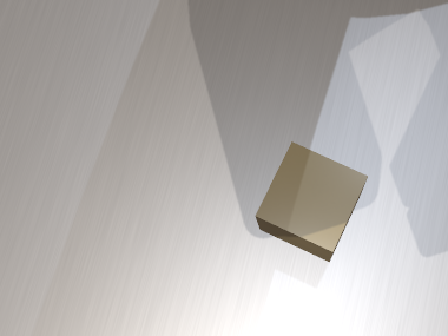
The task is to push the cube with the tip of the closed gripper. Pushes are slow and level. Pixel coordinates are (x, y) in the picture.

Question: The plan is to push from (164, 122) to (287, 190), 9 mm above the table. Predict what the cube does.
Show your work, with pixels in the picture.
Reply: In the picture, it goes mostly right.
The center of mass is at (311, 204).
The push's line passes through the center of mass.
Pushing right, through the center of mass, slides it with almost no turn.
Answer: It slides along with almost no turn.
